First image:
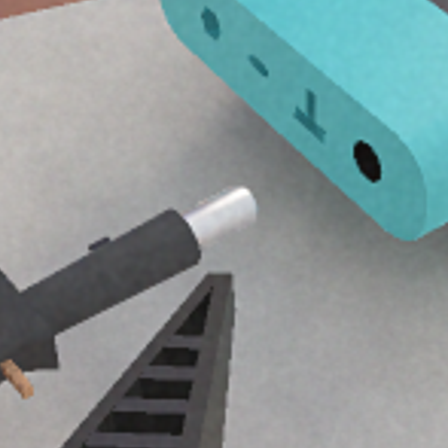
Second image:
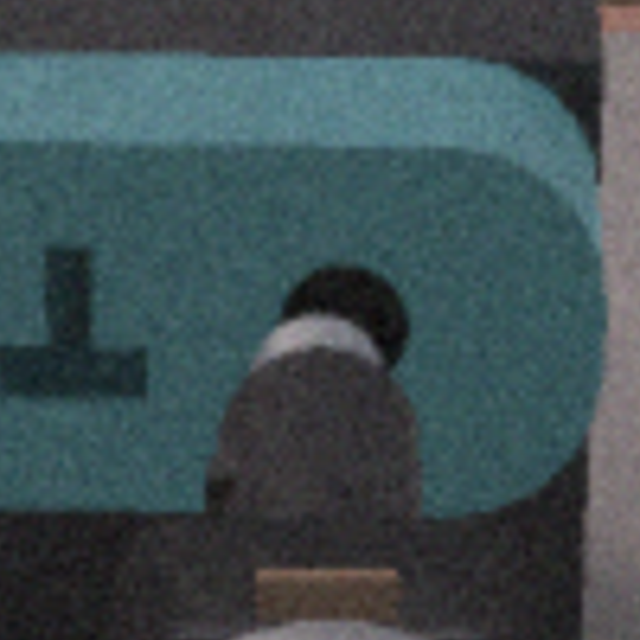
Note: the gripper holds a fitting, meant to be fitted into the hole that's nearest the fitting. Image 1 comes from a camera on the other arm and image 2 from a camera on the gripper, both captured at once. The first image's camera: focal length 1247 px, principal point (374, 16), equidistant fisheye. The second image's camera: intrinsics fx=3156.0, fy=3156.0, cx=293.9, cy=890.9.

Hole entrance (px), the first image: (367, 161)
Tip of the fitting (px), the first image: (246, 202)
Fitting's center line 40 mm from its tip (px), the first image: (51, 306)
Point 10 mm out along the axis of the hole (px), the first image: (324, 182)
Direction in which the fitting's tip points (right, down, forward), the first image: [0.73, -0.35, 0.59]
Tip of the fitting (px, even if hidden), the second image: (317, 376)
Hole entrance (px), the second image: (343, 328)
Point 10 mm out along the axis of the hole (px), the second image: (334, 369)
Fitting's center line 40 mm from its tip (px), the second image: (323, 609)
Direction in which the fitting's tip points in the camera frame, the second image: [0.00, -0.41, 0.91]
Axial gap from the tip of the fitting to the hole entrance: 27 mm
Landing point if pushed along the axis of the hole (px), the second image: (345, 265)
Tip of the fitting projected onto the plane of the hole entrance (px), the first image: (368, 144)
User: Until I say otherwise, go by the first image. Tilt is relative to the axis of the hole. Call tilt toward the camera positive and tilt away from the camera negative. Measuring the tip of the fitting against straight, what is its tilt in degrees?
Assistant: -3°
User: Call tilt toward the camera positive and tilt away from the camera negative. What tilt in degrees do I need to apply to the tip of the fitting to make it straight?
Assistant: +3°
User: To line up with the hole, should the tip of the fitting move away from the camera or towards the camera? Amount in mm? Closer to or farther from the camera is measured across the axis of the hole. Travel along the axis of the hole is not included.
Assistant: Away, 3 mm
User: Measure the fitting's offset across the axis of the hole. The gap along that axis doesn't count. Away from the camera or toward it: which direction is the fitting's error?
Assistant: Toward the camera.
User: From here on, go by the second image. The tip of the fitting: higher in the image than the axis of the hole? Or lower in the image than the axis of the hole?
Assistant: Higher
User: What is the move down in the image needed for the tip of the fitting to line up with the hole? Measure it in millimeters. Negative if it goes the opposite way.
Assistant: 4
